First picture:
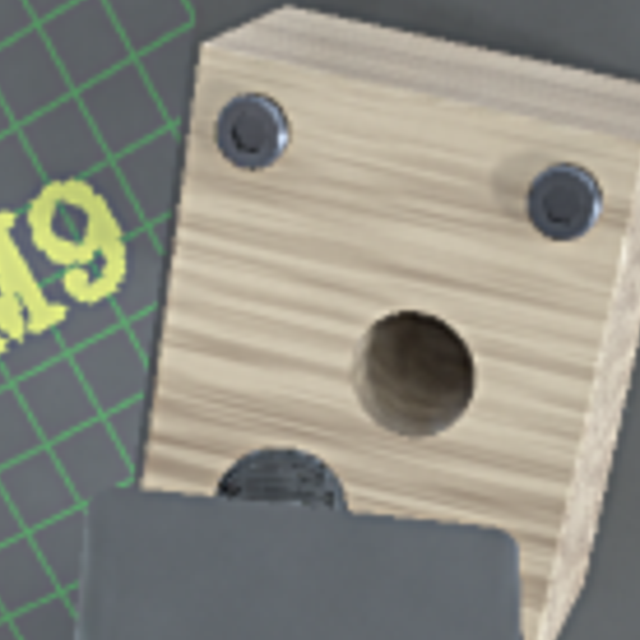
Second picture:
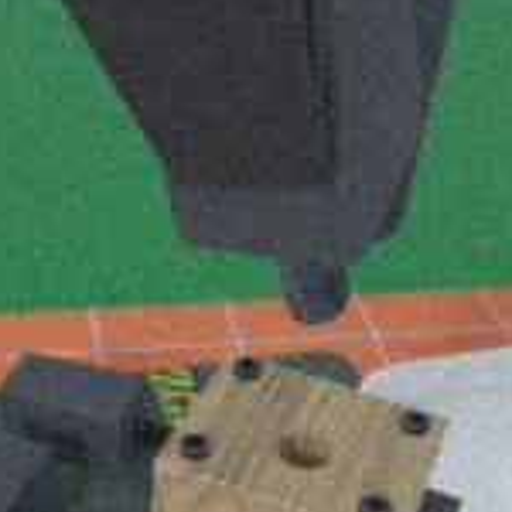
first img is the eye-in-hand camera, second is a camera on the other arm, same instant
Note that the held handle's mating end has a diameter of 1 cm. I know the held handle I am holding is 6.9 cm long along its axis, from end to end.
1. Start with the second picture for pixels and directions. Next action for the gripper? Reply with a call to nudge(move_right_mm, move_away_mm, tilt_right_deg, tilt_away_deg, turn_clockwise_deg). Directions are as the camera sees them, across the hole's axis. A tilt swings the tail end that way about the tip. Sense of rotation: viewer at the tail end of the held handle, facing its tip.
nudge(2.5, -3.6, 14, 15, 0)
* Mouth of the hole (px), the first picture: [412, 374]
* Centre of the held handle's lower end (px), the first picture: [279, 502]
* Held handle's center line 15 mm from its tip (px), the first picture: [280, 616]
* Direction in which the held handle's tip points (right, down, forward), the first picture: [-0.02, -0.63, 0.78]
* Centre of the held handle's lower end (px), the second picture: [318, 303]
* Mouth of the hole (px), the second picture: [304, 449]
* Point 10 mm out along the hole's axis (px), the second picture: [313, 406]
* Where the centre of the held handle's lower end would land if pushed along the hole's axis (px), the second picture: [293, 434]
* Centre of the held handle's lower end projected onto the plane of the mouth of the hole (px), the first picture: [371, 404]
